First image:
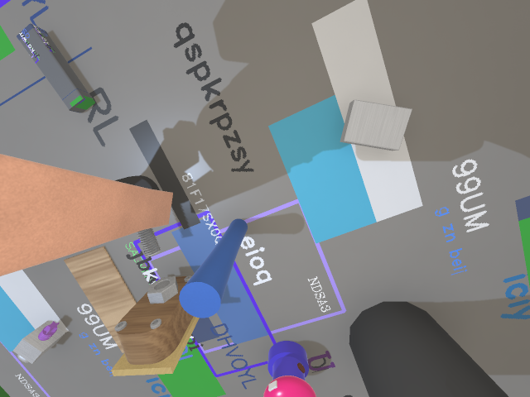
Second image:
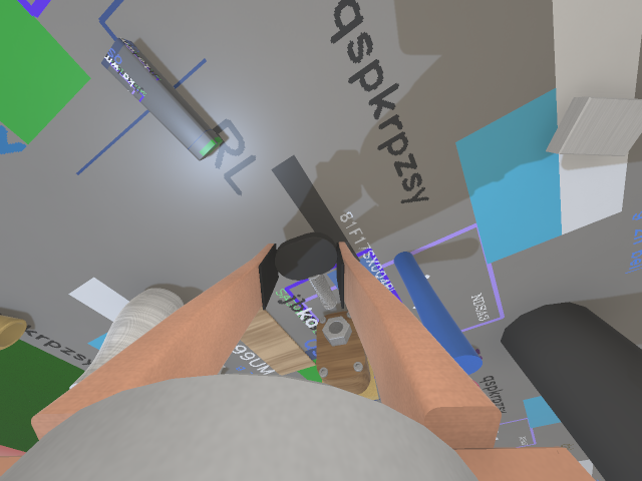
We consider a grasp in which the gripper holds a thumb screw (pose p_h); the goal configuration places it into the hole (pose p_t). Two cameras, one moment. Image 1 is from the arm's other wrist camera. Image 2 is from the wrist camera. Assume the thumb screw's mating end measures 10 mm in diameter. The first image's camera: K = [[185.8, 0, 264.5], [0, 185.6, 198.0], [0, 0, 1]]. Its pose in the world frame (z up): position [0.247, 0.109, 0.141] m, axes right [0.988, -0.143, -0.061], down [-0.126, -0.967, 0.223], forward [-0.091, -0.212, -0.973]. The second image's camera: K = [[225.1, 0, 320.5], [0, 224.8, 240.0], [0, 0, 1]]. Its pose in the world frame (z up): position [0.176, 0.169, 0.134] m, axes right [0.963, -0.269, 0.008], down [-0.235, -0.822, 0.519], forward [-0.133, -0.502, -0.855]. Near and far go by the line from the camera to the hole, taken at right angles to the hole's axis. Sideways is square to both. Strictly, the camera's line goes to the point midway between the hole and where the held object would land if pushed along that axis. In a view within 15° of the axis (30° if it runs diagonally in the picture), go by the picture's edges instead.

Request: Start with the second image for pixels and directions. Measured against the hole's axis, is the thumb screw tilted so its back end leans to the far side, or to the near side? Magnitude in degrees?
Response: 2° to the far side
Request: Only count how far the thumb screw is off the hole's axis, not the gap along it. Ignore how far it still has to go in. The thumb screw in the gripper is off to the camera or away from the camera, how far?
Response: To the camera, 3 mm.
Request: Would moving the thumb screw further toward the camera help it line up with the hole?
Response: No
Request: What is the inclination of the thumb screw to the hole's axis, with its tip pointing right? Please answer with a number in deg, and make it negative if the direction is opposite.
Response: 6
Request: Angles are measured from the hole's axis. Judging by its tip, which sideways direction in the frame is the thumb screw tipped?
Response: Right
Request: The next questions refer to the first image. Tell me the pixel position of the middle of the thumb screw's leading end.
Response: [153, 252]
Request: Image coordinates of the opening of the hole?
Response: [161, 284]
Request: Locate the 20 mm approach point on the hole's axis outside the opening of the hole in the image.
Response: [154, 260]
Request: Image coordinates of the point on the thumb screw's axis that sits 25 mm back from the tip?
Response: [140, 220]
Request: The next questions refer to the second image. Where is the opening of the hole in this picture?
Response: [335, 326]
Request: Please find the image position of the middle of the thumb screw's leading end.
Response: [330, 303]
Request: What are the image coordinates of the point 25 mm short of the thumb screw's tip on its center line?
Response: [316, 277]
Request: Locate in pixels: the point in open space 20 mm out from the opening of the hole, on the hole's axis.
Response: [329, 309]
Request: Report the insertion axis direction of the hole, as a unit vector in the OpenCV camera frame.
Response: [0.27, 0.82, 0.50]
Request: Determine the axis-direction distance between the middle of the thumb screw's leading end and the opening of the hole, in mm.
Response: 27
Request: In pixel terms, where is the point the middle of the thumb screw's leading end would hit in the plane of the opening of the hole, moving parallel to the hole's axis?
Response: [339, 329]
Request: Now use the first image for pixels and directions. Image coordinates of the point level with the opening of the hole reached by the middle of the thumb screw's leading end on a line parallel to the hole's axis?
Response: [163, 286]
